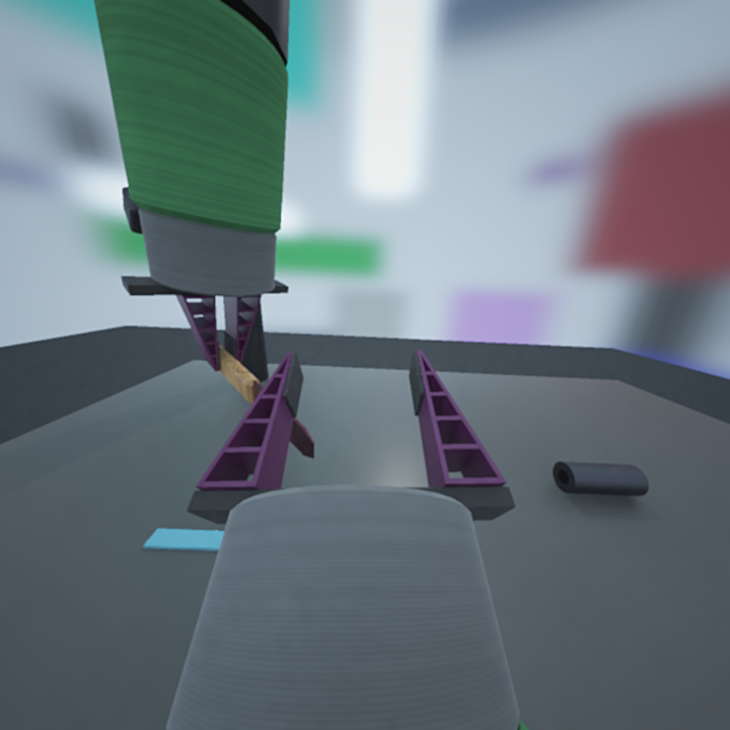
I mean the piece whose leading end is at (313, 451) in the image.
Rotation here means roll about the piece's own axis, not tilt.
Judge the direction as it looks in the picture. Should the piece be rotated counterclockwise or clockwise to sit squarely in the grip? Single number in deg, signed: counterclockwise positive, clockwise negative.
-6
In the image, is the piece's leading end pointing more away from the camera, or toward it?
Toward
